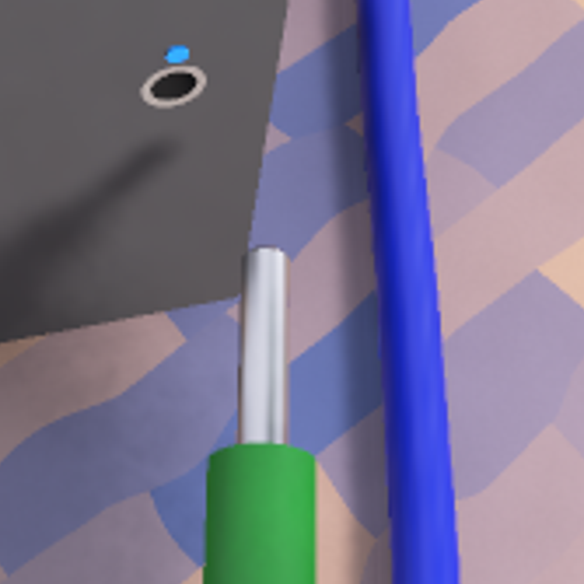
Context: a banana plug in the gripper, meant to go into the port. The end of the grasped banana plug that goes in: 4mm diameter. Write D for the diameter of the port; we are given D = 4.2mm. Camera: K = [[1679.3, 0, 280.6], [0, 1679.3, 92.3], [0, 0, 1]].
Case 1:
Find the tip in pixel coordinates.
(265, 253)

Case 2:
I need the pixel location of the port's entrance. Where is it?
(173, 85)

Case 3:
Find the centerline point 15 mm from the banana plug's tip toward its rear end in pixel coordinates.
(262, 425)

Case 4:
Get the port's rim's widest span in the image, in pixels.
47

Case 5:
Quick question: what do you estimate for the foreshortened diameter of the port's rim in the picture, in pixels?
27

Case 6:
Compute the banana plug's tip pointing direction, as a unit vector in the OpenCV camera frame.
[0.01, -0.84, 0.54]

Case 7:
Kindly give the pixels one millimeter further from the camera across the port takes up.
6.4

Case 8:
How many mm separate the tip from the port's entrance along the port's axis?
18.3 mm

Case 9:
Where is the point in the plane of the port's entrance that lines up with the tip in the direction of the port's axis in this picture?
(211, 79)

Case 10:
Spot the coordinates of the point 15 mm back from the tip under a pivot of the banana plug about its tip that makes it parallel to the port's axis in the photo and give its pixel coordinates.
(316, 415)

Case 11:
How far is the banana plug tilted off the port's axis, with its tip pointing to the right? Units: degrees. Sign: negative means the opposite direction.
16.2

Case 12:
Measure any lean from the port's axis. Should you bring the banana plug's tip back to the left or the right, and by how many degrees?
The left, 16.2°

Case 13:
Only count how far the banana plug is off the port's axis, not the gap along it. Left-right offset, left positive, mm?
-3.4 mm

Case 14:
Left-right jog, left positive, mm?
3.4 mm
